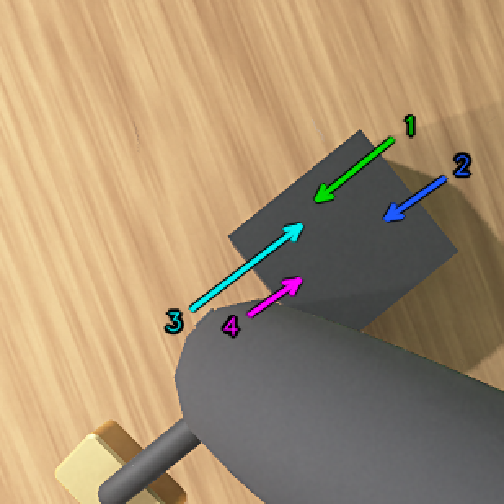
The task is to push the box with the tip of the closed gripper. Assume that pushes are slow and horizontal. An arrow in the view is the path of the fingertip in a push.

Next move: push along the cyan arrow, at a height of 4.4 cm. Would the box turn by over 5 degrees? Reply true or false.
true
